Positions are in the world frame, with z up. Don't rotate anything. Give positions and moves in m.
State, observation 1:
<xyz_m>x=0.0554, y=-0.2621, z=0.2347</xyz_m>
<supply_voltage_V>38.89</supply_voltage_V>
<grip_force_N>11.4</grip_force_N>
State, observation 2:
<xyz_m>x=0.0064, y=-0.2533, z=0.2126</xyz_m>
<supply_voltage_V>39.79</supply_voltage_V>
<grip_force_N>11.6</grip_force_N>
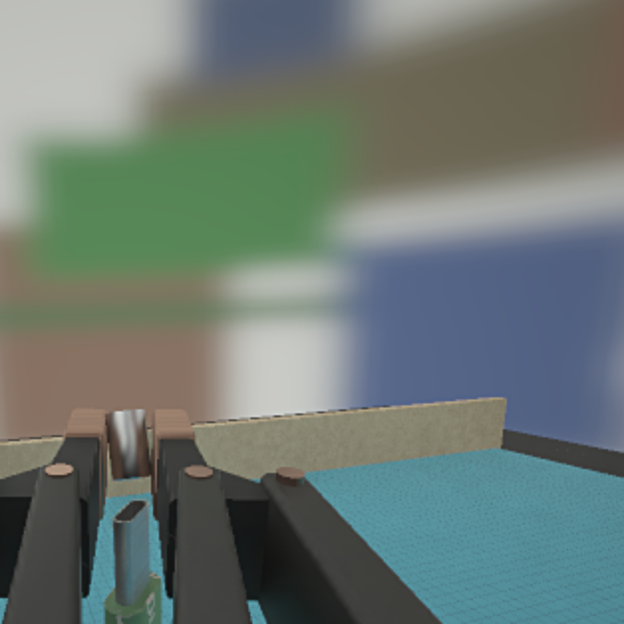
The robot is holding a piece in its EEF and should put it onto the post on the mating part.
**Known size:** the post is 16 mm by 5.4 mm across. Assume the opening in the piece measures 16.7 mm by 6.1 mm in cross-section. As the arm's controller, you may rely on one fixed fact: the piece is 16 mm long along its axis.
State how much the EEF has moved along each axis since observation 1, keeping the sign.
x=-0.0490, y=0.0088, z=-0.0221
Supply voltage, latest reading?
39.79 V
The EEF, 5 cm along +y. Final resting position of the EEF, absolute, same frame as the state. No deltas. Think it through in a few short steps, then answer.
Now at x=0.0064, y=-0.2533, z=0.2126
Move by x=0.0000, y=0.0500, z=0.0000
x: 0.0064 + 0.0000 = 0.0064
y: -0.2533 + 0.0500 = -0.2033
z: 0.2126 + 0.0000 = 0.2126
=> x=0.0064, y=-0.2033, z=0.2126
